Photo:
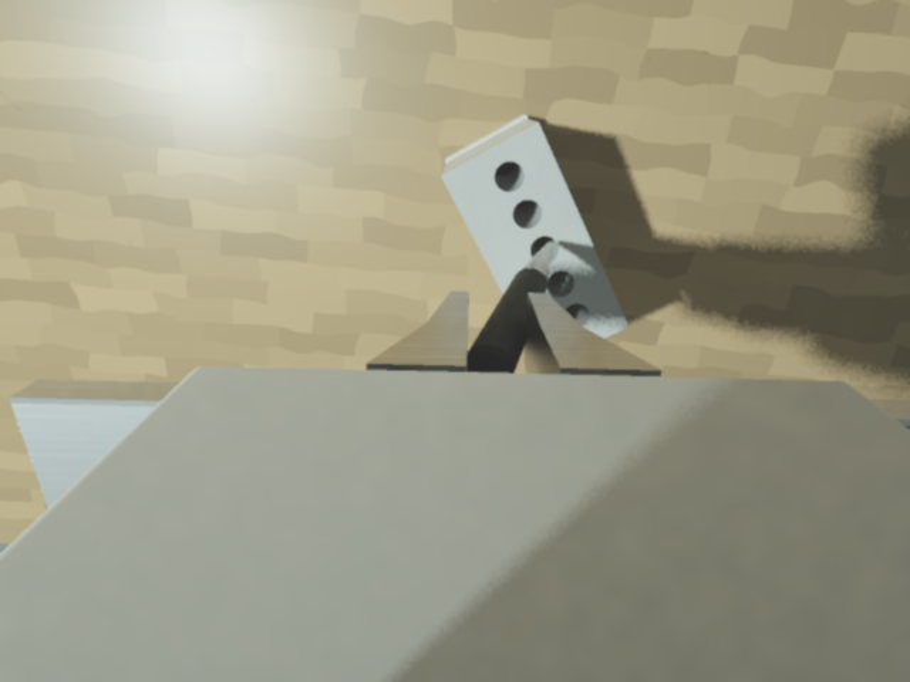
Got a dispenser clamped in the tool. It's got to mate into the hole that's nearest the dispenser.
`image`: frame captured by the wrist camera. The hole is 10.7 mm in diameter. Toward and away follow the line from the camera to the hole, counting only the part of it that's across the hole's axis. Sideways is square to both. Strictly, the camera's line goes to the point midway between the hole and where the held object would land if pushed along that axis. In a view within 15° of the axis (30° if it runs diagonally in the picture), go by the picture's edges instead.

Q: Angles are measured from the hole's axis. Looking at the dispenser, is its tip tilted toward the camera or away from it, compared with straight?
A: away
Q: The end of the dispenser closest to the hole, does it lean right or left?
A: It leans right.
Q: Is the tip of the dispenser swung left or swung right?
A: It's swung right.
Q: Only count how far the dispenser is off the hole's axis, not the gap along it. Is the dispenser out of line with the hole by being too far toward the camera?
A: Yes
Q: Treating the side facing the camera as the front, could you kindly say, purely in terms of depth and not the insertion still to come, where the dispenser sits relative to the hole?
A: In front of it
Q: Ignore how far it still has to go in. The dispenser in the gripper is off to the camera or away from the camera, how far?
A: To the camera, 3.0 mm.
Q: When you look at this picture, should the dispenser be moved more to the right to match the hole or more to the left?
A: left
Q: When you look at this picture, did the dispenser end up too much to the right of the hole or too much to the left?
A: right
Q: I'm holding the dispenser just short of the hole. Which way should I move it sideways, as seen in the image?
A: Left.
